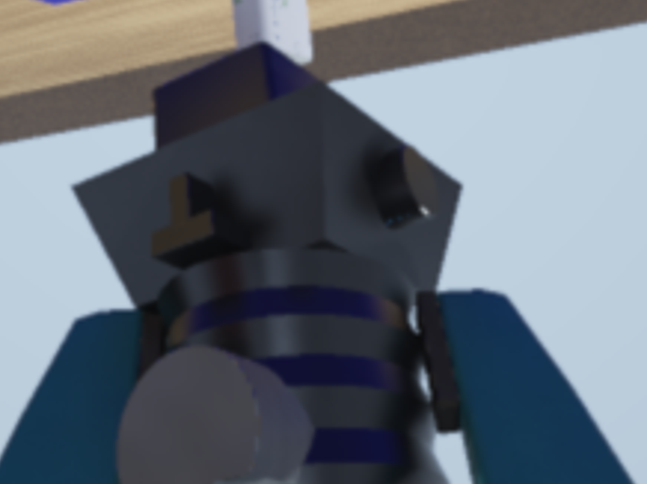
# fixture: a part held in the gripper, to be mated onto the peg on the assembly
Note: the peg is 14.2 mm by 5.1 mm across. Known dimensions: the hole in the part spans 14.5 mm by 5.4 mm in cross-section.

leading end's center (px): (265, 104)
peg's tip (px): (275, 57)
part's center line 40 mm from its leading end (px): (307, 449)
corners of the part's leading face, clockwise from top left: (146, 89), (264, 36), (374, 118), (266, 161)
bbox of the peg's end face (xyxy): [236, 47, 312, 65]
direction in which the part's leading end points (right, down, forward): [-0.11, -0.79, 0.60]
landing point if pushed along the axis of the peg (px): (260, 53)
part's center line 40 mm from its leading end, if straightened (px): (299, 456)
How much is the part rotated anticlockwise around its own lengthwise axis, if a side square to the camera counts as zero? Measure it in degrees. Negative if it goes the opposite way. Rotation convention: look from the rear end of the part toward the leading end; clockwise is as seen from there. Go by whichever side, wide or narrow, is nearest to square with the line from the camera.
30
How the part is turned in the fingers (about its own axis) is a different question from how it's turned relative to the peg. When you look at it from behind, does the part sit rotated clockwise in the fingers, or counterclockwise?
counterclockwise
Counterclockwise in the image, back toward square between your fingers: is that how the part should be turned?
No
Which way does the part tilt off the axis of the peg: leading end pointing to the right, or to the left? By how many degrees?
left, 1 deg
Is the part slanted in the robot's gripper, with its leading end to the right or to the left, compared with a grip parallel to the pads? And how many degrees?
left, 4 deg
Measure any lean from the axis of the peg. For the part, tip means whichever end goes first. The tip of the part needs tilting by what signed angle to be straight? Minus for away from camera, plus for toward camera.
+21°
